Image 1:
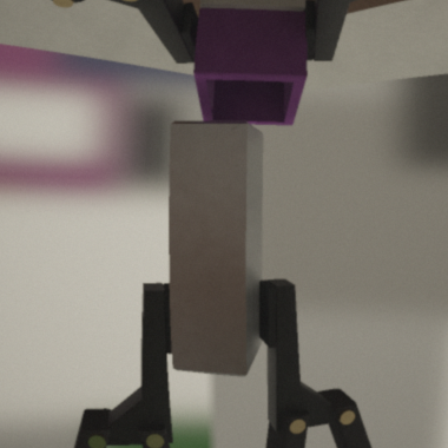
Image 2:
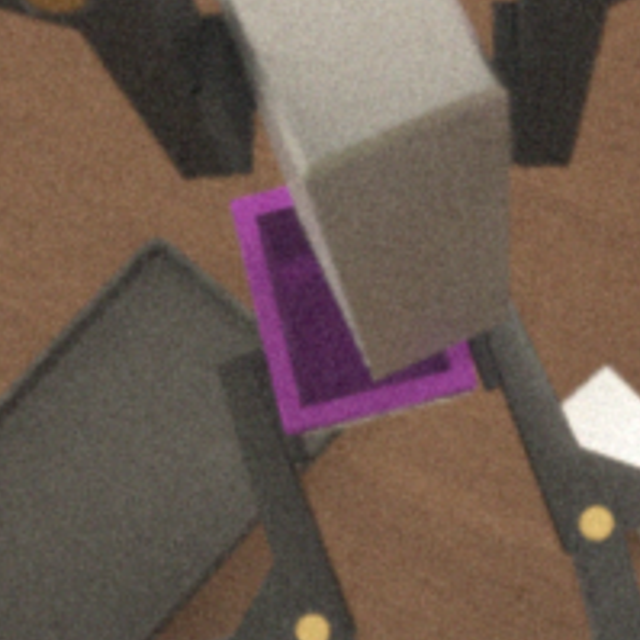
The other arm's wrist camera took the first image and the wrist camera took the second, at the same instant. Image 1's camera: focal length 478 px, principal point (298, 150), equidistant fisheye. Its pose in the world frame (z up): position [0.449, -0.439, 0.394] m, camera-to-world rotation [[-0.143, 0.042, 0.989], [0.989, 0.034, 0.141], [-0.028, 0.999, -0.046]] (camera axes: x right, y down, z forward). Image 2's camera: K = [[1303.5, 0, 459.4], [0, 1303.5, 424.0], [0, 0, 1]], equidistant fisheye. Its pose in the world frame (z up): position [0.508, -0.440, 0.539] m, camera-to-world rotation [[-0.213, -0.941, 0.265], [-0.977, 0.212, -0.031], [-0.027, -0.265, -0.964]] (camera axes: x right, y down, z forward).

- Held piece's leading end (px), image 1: (220, 126)
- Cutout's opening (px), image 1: (249, 103)
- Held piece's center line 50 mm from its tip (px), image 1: (219, 316)
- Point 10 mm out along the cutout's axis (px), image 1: (248, 139)
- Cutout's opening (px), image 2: (352, 292)
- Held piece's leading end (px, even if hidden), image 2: (402, 269)
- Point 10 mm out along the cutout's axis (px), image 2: (348, 283)
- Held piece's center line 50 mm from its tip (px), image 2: (361, 82)
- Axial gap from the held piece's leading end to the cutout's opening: 6.6 mm
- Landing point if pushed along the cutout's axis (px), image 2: (403, 276)
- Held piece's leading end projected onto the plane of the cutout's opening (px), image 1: (221, 102)

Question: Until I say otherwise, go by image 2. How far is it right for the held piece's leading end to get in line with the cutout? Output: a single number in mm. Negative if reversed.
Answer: -6.9

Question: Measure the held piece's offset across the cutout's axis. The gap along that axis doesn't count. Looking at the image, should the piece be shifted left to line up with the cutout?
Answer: Yes

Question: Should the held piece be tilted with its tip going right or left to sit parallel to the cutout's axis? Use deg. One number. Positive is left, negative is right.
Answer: 4

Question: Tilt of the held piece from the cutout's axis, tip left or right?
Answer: Right

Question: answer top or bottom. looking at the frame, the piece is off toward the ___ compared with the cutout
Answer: top

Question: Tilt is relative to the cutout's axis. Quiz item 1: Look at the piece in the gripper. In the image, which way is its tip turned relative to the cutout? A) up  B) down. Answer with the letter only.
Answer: B

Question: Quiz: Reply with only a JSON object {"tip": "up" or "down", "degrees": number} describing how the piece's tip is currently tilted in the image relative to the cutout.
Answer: {"tip": "down", "degrees": 13}

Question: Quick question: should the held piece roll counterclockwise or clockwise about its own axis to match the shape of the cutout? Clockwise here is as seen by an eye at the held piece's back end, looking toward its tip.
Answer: Clockwise

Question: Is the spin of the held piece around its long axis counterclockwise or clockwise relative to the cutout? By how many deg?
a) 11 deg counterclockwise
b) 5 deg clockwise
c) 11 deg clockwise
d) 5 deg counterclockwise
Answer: a

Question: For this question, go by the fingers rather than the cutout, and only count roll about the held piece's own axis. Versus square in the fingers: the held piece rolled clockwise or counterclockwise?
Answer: Counterclockwise
